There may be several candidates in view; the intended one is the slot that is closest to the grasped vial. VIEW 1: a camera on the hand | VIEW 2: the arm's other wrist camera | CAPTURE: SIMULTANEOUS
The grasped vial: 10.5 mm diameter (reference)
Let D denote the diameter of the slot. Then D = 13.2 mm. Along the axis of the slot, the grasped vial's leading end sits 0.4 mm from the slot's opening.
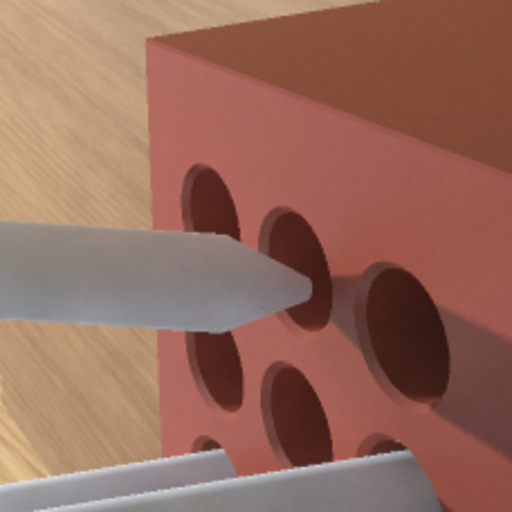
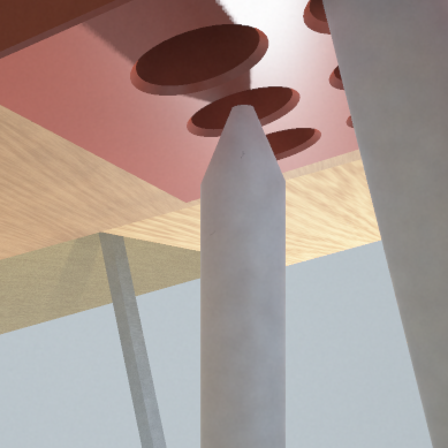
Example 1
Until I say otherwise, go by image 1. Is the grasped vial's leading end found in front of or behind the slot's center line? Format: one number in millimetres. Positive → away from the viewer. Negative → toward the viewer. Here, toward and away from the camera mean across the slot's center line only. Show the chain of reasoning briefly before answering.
Image 1: tip at (305, 288), slot at (293, 272)
Image 2: tip at (242, 108), slot at (242, 113)
Let g be the gap along the axis, d the offset away from image 1's camera, and s the offset downward in image 1
s ≈ 1.9 mm
In image 1 it looks -0.7 mm out along the axis: 0.89 g + 0.45 d = -0.7
In image 2 it looks 0.1 mm across the axis (right is positive): 0.57 d + 0.82 s = 0.1
Solving: g = 0.5 mm, d = -2.6 mm
Answer: -2.6
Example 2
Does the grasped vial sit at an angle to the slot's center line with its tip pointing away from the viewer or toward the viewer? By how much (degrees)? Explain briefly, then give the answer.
If it were straight, the grasped vial would be seen about 63° from end-on
It's seen about 59° from end-on
Its rear end leans 63 - 59 = 4° toward the viewer, so its tip points away from the viewer
Answer: away, 4°
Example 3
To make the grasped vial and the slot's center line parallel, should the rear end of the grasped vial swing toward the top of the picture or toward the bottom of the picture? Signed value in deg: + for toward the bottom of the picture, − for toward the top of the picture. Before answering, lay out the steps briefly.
Tip at (305, 288)
30 mm back along its center line: (31, 271)
If it were straight, that would be at (30, 333)
The difference has a component of 60.8 px toward the top of the picture
At about 9.52 px/mm, that's 60.8 / 9.52 = 6.4 mm
Its rear end leans asin(6.4 / 30) = 12° that way, so its tip points toward the bottom of the picture
Answer: 12
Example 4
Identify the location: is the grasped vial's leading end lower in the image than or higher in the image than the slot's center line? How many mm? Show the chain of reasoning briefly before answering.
Tip at (305, 288), slot at (293, 272)
Gap along the axis ≈ 0.4 mm
Pushed straight in, it lands at (309, 288)
Its miss has a component of 17.7 px toward the bottom of the picture
Scale that way ≈ 9.41 px/mm
Offset = 17.7 / 9.41 = 1.9 mm
Answer: lower, 1.9 mm
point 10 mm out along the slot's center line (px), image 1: (203, 287)
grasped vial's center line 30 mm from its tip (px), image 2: (242, 349)
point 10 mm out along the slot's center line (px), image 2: (259, 187)
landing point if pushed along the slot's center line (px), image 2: (241, 104)
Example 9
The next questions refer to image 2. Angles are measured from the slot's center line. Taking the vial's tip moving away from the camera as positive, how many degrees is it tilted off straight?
-3°
